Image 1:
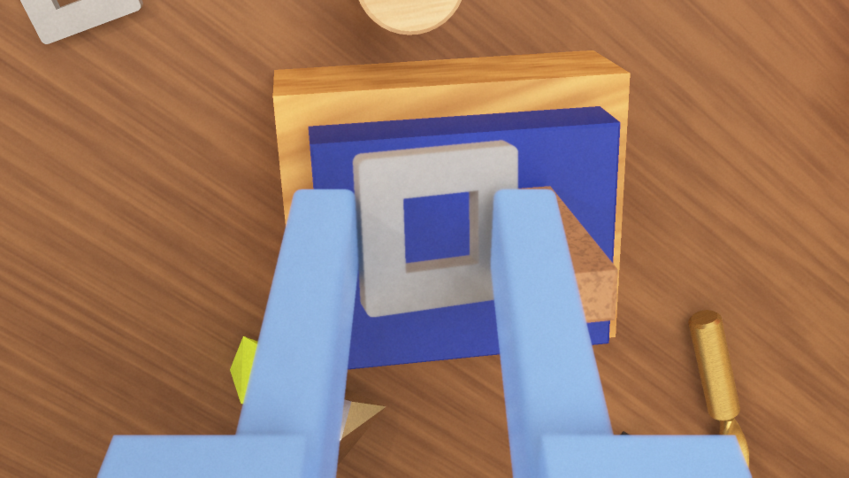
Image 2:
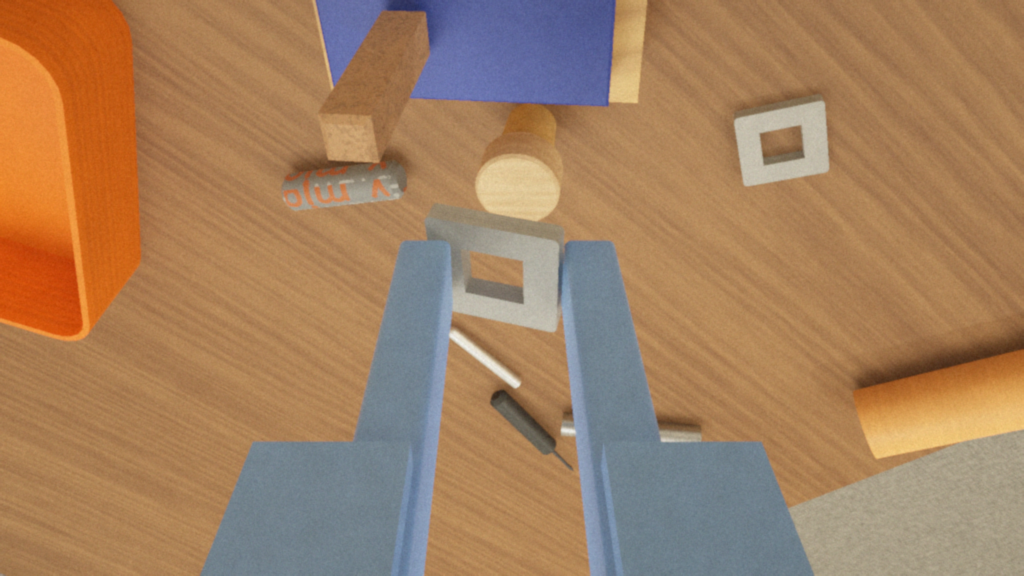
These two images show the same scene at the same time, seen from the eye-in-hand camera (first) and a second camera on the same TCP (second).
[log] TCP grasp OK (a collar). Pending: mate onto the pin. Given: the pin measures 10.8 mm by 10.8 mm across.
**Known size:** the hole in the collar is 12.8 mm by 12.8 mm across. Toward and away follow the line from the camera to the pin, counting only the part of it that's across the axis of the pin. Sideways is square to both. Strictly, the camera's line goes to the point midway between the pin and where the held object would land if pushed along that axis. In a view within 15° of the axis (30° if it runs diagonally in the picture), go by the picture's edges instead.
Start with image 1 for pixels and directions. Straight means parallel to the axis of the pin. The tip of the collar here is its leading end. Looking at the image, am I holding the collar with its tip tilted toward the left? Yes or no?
Yes
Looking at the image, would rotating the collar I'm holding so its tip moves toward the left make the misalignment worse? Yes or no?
Yes
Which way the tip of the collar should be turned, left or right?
It should be turned to the right.
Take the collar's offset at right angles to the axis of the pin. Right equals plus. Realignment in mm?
18 mm
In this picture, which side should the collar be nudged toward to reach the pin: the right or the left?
It should be nudged toward the right.
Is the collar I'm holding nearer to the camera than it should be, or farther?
It's nearer than it should be.
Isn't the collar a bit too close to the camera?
Yes
